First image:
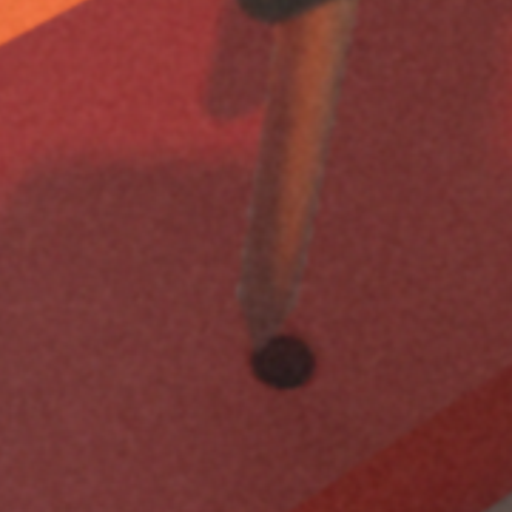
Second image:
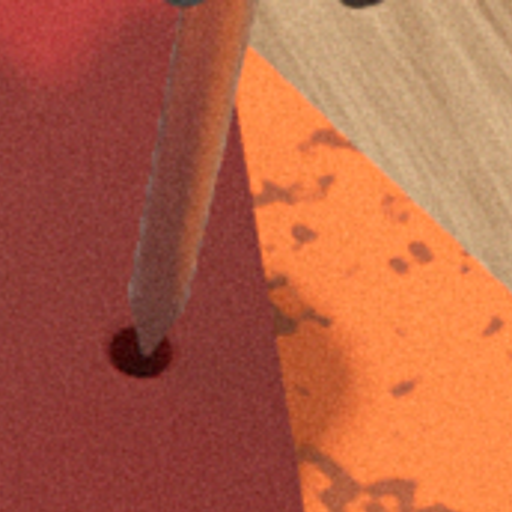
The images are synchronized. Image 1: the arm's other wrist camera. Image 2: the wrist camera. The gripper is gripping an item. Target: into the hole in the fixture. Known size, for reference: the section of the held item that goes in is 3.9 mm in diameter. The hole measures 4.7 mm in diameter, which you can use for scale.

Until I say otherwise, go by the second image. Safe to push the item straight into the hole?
Not yet. Move the item 2 mm away from the viewer. Then guide it straight in.
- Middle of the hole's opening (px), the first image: (283, 357)
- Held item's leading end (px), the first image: (257, 349)
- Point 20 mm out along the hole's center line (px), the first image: (318, 147)
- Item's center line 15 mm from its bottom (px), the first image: (284, 198)
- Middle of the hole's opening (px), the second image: (141, 347)
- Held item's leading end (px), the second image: (146, 352)
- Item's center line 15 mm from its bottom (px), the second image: (178, 199)
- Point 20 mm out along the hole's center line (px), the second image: (173, 139)
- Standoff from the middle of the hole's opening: 3 mm
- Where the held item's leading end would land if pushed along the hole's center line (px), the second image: (142, 375)
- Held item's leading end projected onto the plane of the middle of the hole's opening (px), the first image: (254, 373)
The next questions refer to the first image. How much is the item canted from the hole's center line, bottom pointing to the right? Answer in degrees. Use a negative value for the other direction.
-1
